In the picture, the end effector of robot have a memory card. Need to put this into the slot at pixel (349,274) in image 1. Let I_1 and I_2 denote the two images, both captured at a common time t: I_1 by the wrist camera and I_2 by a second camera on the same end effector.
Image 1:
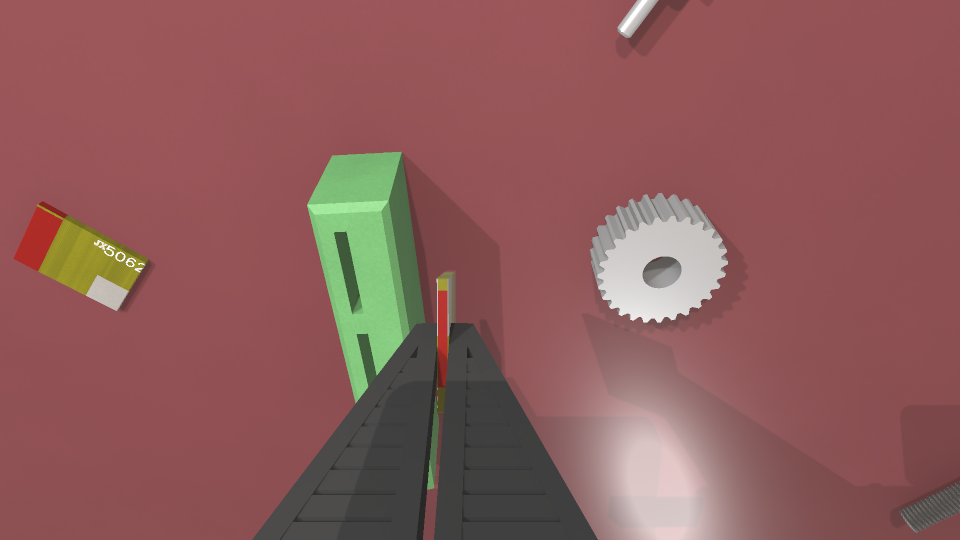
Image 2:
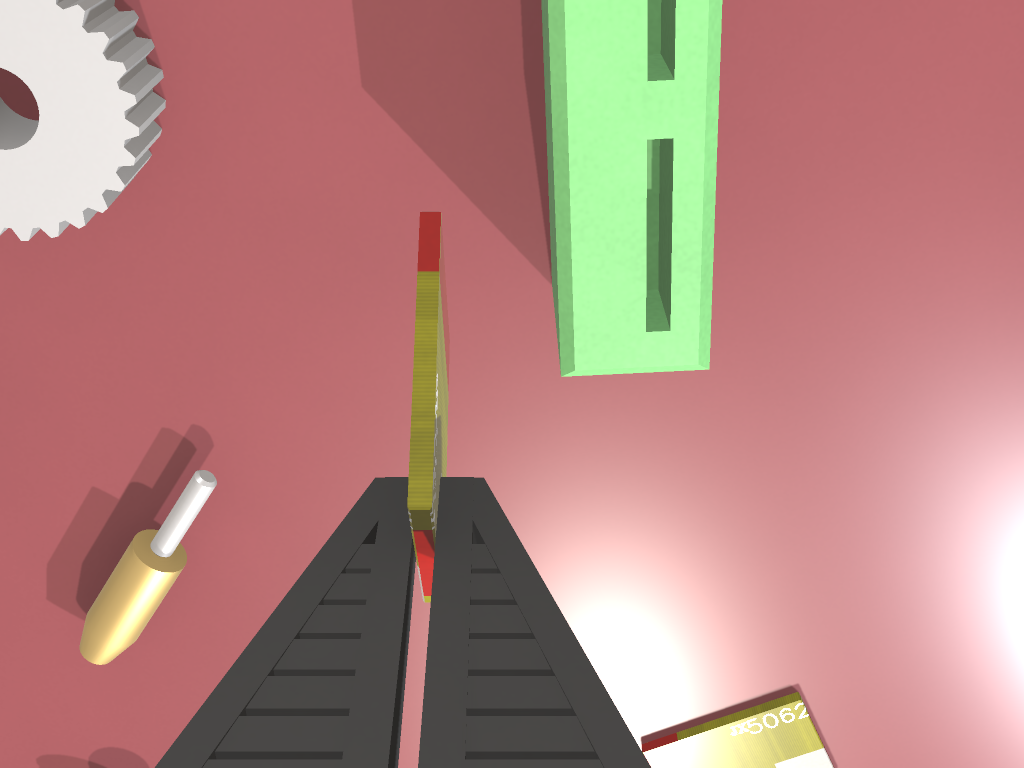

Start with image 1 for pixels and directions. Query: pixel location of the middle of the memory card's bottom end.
(451, 322)

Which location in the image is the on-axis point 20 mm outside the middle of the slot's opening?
(333, 325)

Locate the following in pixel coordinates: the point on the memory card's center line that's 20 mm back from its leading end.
(446, 335)

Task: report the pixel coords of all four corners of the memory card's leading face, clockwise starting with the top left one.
(446, 270), (455, 270), (456, 374), (447, 374)

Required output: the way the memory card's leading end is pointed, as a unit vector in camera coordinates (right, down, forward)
[0.00, -0.04, 1.00]

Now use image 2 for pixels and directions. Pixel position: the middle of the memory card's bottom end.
(436, 280)

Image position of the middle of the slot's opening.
(659, 239)

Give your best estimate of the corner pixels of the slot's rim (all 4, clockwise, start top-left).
(647, 139), (673, 138), (670, 330), (646, 332)

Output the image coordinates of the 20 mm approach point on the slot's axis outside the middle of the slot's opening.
(682, 309)

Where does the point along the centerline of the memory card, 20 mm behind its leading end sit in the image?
(430, 446)

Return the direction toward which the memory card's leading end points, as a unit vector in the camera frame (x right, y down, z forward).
[0.00, -0.86, 0.50]

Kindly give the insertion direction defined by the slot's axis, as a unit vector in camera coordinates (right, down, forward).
[0.00, -0.48, 0.88]

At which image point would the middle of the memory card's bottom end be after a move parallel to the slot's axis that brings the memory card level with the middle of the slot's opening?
(442, 224)

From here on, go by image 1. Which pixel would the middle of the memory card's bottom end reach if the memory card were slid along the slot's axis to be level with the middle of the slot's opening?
(453, 280)

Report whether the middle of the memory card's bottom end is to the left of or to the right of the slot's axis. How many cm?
2.60 cm right

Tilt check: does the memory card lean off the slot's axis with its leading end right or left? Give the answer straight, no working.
Right

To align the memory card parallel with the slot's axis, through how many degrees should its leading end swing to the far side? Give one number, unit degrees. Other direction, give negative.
-31

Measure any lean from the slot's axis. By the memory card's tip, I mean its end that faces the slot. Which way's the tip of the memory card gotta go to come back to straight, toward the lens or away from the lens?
Toward

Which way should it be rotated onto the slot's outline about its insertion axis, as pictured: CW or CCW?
CCW

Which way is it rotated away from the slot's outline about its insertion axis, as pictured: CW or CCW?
CW

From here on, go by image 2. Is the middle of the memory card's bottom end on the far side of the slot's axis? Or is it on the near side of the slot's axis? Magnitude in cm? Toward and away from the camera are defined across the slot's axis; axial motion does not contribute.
0.51 cm to the near side

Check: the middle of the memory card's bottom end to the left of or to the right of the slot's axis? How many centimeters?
2.58 cm left

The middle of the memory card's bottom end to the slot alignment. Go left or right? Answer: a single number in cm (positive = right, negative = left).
2.58
